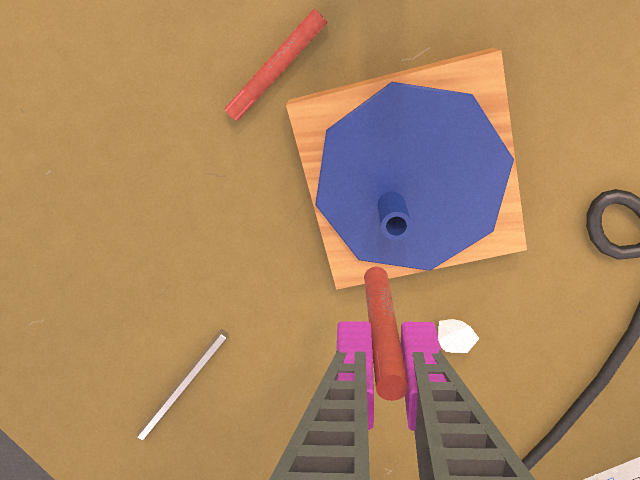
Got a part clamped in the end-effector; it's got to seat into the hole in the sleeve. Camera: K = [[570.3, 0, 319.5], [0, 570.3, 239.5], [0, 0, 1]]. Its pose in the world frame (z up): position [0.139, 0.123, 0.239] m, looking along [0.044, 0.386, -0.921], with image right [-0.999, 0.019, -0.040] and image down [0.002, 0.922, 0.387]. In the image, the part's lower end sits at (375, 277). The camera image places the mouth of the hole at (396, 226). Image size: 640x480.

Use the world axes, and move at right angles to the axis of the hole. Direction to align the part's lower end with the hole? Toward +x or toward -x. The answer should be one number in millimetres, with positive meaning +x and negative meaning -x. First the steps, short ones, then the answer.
Move to the right ≈ 9.7 mm, along [-0.98, -0.18, 0.00]
Move away from the viewer ≈ -0.8 mm, along [-0.18, 0.98, 0.00]
x: 9.7 × -0.98 + -0.8 × -0.18 = -9.4 mm
=> -9.4
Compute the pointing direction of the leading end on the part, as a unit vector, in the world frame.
[0.02, -0.04, -1.00]
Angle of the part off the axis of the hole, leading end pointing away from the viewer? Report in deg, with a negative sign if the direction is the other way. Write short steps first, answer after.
Leading end at (375, 277)
50 mm back along its center line: (390, 379)
If it were straight, that would be at (386, 372)
The difference has a component of 7.8 px away from the viewer
At about 3.56 px/mm, that's 7.8 / 3.56 = 2.2 mm
Its back end leans asin(2.2 / 50) = 3° that way, so its leading end points toward the viewer
=> -3
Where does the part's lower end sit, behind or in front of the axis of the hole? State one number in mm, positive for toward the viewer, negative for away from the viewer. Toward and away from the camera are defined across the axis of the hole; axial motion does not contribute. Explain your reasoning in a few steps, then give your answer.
Leading end at (375, 277), hole at (396, 226)
Gap along the axis ≈ 37.3 mm
Pushed straight in, it lands at (370, 232)
Its miss has a component of 2.0 px away from the viewer
Scale that way ≈ 2.49 px/mm
Offset = 2.0 / 2.49 = 0.8 mm
=> -0.8
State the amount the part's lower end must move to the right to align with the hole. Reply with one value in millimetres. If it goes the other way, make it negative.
+9.7
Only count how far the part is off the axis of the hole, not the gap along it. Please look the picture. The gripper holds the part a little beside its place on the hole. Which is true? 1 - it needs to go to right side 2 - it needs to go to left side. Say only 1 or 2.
1
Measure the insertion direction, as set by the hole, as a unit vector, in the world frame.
[0.00, 0.00, -1.00]
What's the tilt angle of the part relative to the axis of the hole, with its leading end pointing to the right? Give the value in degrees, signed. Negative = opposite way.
-1
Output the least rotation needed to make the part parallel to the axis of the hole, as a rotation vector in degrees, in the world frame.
[2, 1, 0]
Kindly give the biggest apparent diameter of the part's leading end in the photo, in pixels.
24
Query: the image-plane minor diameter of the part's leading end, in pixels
21
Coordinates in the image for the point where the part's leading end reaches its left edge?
(364, 279)
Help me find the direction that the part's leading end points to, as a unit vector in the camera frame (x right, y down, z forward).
[0.02, -0.42, 0.91]
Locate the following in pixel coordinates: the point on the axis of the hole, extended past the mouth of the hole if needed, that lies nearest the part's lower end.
(406, 269)
